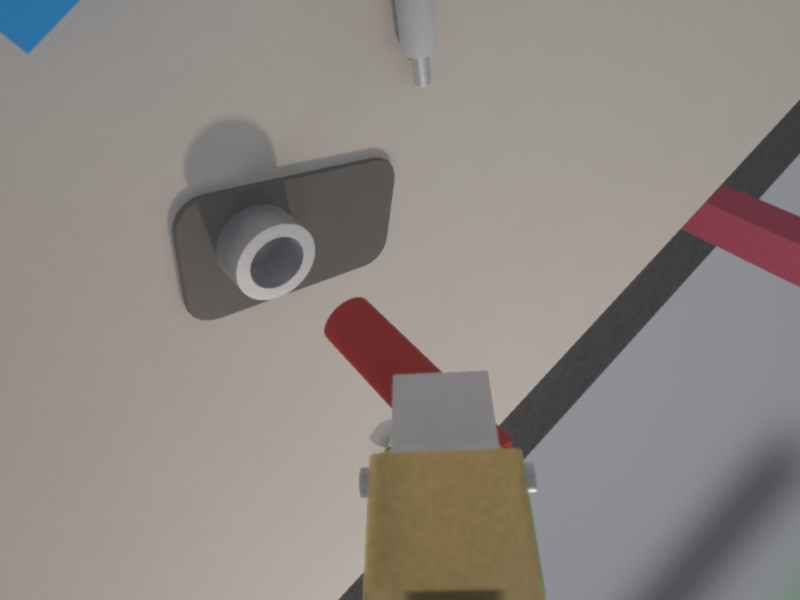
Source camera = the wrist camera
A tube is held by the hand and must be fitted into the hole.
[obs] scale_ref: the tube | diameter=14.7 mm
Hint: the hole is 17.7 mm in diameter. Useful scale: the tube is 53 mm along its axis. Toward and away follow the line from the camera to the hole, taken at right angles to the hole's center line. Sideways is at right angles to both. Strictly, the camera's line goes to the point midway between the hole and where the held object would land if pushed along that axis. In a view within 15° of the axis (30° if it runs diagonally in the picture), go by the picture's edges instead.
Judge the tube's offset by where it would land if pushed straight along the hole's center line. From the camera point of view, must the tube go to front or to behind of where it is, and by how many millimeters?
To front, 2.5 mm
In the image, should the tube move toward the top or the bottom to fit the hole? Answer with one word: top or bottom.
bottom
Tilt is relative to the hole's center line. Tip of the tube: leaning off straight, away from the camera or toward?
Toward
